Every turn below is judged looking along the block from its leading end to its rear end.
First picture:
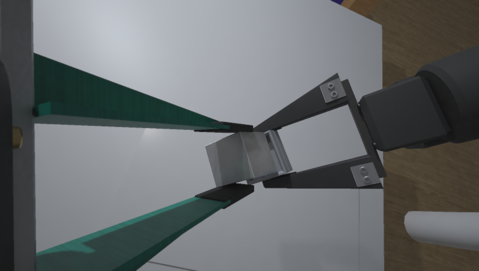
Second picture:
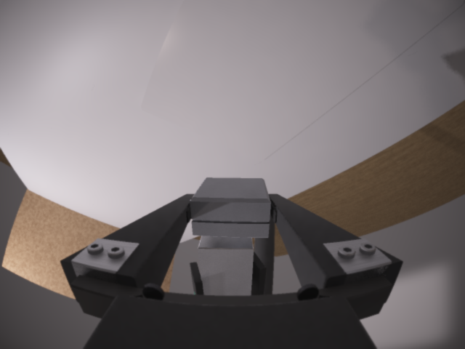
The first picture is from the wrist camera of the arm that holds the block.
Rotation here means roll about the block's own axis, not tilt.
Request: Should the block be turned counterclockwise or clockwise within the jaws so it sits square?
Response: Counterclockwise
